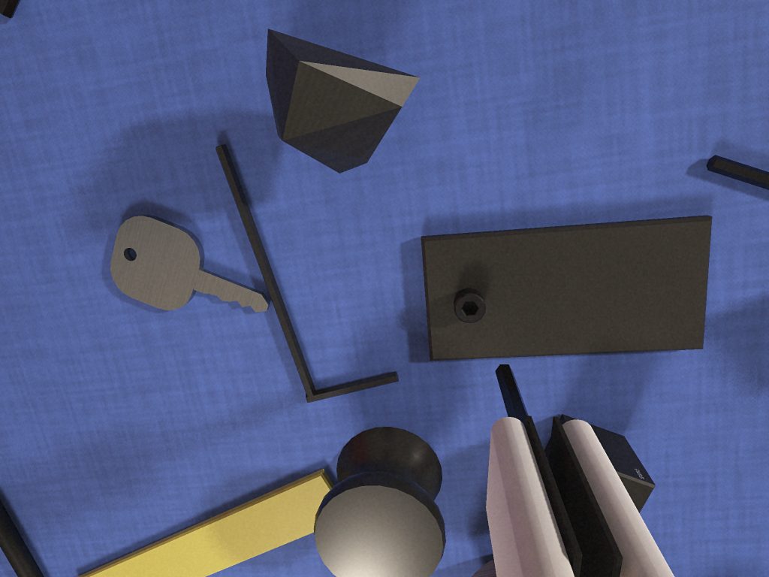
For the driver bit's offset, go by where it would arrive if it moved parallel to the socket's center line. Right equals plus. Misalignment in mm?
5 mm

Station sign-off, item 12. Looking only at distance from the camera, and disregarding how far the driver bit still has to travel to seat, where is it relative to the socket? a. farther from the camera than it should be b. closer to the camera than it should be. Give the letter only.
a

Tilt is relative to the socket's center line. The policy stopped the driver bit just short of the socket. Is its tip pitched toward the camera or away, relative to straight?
Its tip is pitched toward the camera.
